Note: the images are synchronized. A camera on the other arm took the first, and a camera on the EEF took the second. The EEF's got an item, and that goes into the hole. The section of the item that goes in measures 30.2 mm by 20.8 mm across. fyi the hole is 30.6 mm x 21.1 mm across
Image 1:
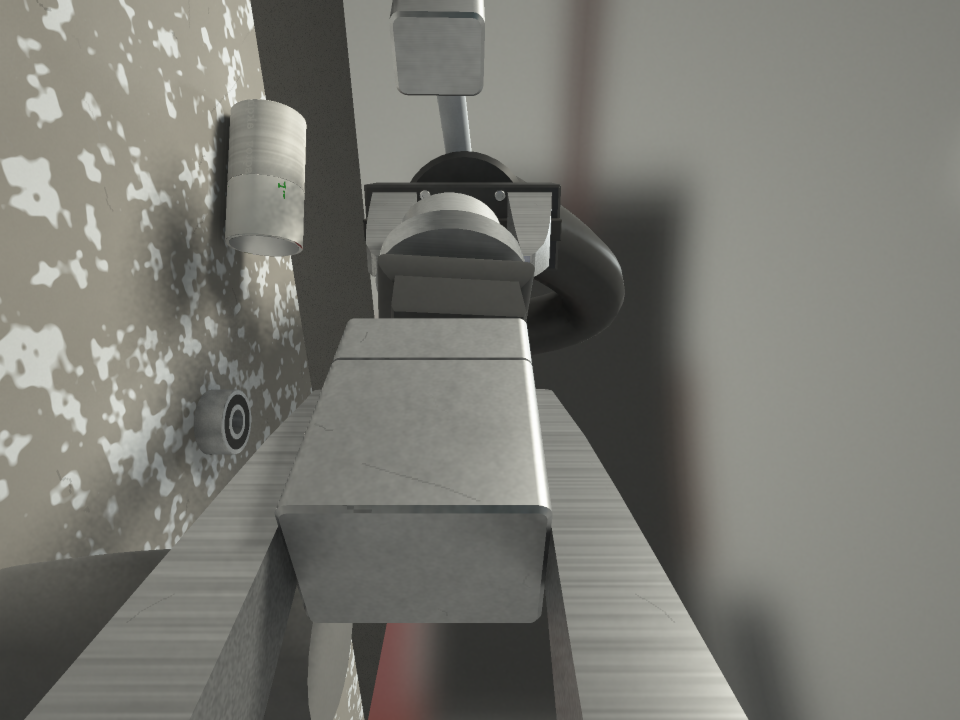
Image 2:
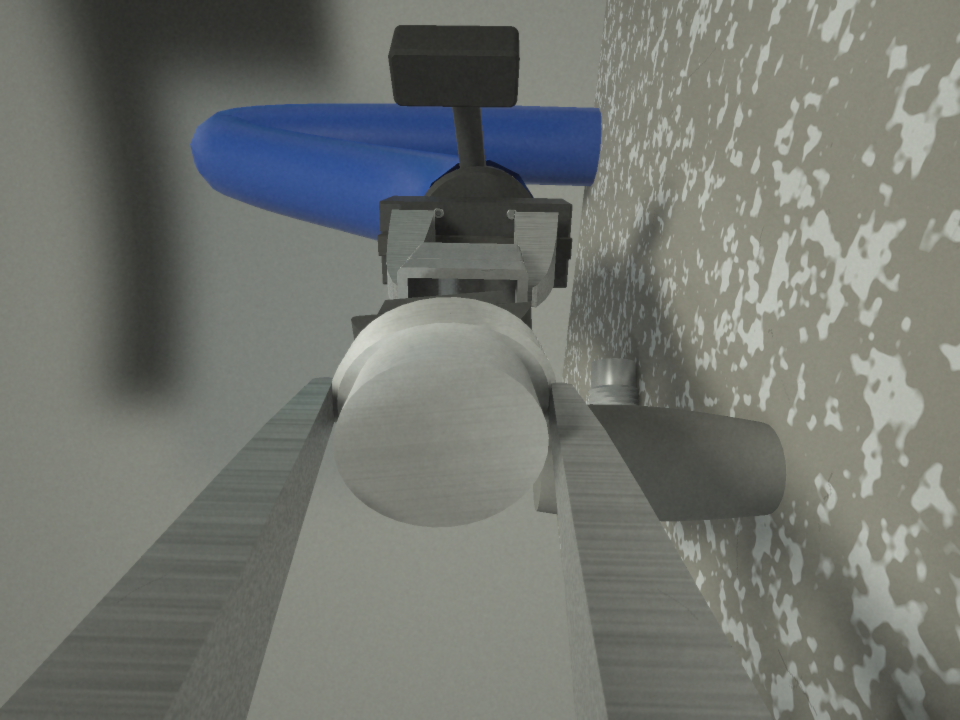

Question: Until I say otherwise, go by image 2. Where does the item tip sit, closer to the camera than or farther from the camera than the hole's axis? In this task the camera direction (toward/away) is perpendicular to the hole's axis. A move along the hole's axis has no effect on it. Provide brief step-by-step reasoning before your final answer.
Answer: Image 2: tip at (447, 332), hole at (462, 315)
Image 1: tip at (456, 350), hole at (439, 373)
Let g be the gap along the axis, d the offset away from image 2's camera, and s the offset to the right in image 2
s ≈ -2.9 mm
In image 2 it looks 5.1 mm out along the axis: 0.27 g + 0.96 d + 0.03 s = 5.1
In image 1 it looks 5.5 mm out along the axis: 0.59 g - 0.76 d - 0.27 s = 5.5
Solving: g = 11.0 mm, d = 2.3 mm
Final answer: farther
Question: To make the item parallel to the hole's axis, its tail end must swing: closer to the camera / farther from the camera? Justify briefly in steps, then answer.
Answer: If it were straight, the item would be seen about 18° from end-on
It's seen about 16° from end-on
Its tail end leans 18 - 16 = 2° closer to the camera, so its tip points farther from the camera
Final answer: farther
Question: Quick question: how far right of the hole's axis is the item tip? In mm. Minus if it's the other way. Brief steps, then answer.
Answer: Tip at (447, 332), hole at (462, 315)
Gap along the axis ≈ 11.0 mm
Pushed straight in, it lands at (450, 320)
Its miss has a component of 10.4 px left
Scale that way ≈ 3.53 px/mm
Offset = 10.4 / 3.53 = 2.9 mm
Final answer: -2.9
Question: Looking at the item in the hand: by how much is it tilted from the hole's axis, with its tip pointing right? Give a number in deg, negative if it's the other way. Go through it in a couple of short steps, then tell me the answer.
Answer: Tip at (447, 332)
50 mm back along its center line: (443, 408)
If it were straight, that would be at (426, 413)
The difference has a component of 15.6 px right
At about 5.53 px/mm, that's 15.6 / 5.53 = 2.8 mm
Its tail end leans asin(2.8 / 50) = 3° that way, so its tip points left
Final answer: -3
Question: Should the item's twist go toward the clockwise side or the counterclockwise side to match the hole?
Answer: clockwise
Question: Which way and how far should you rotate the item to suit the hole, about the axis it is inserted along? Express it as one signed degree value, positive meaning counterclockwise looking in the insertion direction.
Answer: -5°
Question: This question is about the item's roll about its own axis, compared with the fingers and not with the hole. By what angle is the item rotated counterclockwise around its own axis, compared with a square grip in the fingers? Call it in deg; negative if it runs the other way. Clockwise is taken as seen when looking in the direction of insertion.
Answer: +5
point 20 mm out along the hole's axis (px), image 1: (444, 324)
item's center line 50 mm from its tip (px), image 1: (451, 257)
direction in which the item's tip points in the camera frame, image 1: [0.06, 0.59, -0.81]
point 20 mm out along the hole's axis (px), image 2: (458, 337)
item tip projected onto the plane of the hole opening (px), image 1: (455, 378)
